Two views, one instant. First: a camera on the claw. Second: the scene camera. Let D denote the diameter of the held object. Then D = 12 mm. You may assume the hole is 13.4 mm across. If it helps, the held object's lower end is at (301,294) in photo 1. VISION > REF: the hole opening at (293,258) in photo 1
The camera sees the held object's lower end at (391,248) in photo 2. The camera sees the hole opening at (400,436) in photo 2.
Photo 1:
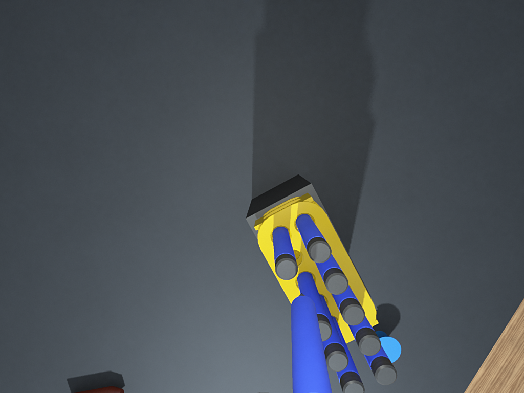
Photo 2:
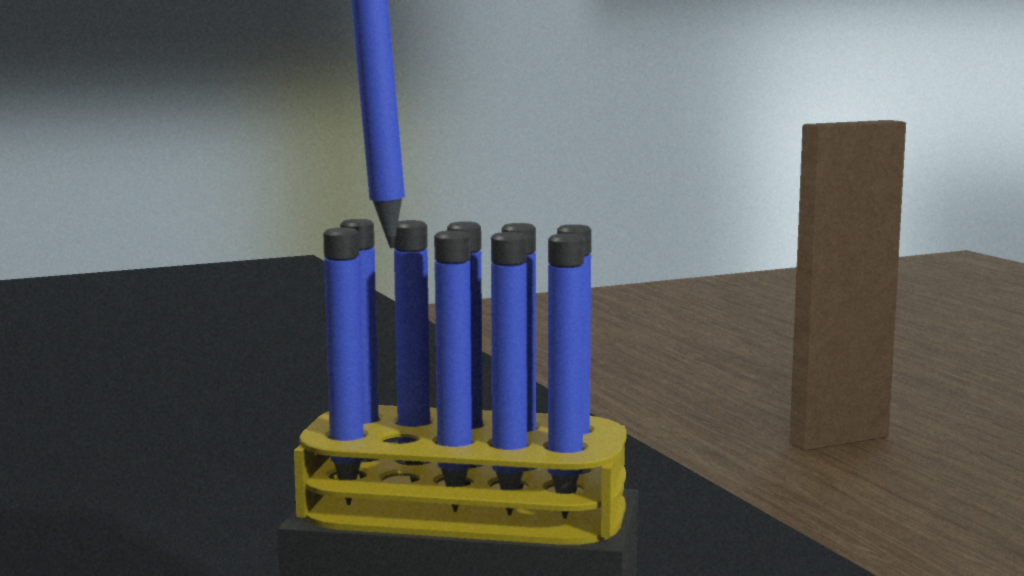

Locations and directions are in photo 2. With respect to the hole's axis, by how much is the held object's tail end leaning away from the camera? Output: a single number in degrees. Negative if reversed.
-1
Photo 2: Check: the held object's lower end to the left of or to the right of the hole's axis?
left
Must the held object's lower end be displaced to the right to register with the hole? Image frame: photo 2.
yes
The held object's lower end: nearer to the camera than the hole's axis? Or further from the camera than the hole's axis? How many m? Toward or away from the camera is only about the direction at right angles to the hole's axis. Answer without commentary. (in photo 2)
0.000 m
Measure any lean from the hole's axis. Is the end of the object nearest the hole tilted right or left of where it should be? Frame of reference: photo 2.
right
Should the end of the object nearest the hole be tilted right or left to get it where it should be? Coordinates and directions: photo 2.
left
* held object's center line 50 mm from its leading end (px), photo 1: (306,341)
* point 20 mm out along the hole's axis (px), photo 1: (295,267)
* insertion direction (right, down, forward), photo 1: [0.01, -0.13, 0.99]
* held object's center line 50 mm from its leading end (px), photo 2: (378,101)
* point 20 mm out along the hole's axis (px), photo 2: (399,381)
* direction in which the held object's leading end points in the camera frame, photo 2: [0.07, 0.97, 0.23]
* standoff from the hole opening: 0.067 m
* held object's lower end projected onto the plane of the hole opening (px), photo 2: (395,436)
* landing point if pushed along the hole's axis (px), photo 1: (292,256)
